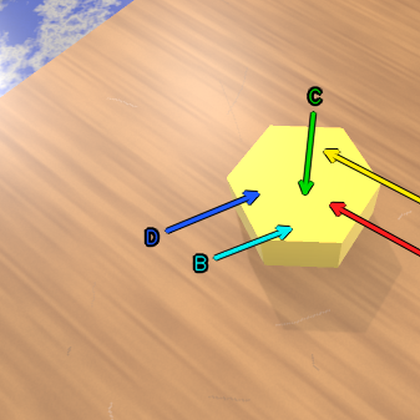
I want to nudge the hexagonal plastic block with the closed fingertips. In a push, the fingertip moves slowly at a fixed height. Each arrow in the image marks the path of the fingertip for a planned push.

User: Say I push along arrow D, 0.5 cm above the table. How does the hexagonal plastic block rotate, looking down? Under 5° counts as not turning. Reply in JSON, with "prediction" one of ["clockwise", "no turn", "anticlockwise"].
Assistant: {"prediction": "clockwise"}
